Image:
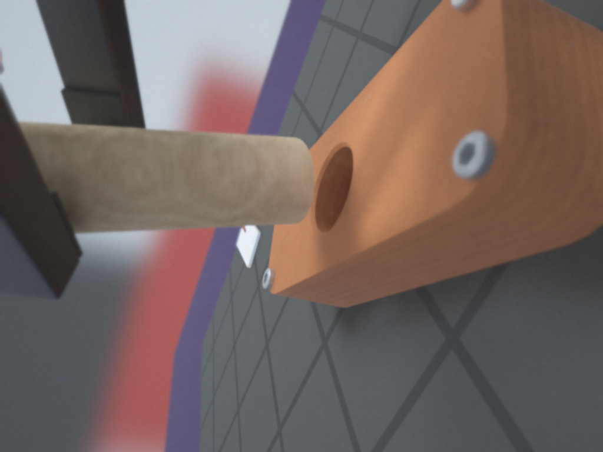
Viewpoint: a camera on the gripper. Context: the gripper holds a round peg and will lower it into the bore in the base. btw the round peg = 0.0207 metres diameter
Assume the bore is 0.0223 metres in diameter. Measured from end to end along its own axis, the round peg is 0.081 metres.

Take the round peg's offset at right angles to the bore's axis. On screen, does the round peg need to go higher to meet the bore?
Yes
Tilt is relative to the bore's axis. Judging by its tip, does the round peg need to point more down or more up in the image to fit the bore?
down
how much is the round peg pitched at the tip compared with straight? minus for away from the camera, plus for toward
-12.9°
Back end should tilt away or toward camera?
away
